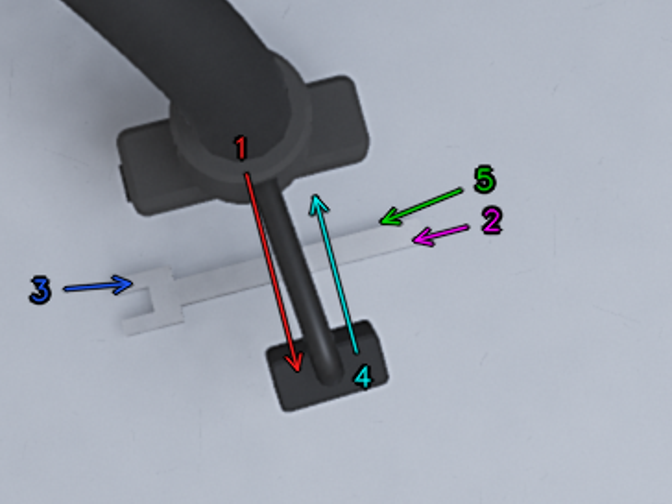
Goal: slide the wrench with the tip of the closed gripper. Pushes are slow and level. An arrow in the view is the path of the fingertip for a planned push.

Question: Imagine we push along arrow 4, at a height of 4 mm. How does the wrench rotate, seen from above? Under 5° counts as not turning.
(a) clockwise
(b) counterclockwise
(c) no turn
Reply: b
